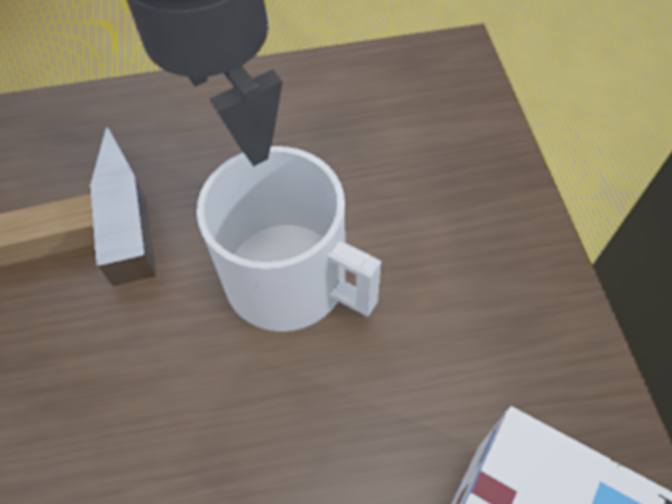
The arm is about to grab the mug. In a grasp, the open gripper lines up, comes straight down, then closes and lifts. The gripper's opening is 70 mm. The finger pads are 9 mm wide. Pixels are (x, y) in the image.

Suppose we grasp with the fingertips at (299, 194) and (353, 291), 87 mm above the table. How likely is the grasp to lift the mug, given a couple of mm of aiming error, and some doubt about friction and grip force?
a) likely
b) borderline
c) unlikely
b
